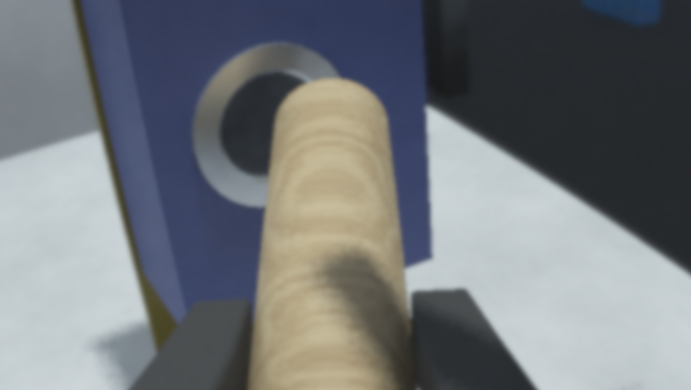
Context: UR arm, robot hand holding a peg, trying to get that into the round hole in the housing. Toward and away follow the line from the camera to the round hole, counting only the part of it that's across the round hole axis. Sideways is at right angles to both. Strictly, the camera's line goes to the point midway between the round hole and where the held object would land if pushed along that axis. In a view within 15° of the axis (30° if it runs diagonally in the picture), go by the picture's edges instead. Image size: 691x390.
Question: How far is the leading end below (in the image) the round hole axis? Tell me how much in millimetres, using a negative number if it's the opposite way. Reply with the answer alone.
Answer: -6.9

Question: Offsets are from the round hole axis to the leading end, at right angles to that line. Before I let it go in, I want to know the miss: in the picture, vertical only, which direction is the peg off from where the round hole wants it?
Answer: Up

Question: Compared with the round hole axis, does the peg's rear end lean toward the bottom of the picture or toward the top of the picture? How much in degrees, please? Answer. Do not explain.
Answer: Down, 25.4°

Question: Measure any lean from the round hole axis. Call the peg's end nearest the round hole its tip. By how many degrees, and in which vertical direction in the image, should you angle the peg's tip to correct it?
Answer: 25.4° down

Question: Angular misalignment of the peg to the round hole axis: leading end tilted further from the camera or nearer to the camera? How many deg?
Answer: Further, 15.7°

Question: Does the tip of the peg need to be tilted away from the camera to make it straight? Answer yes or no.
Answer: no

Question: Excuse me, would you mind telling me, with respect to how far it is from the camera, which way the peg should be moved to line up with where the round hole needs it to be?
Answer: Nearer the camera

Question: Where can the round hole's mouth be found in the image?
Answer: (274, 127)

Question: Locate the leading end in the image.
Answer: (331, 129)

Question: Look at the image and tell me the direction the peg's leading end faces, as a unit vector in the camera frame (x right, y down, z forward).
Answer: [-0.02, -0.70, 0.72]

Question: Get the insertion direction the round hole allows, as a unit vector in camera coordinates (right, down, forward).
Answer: [-0.48, -0.48, 0.73]

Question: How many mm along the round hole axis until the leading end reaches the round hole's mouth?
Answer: 16.2 mm

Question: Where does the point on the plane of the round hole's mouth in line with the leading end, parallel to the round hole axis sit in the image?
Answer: (300, 110)
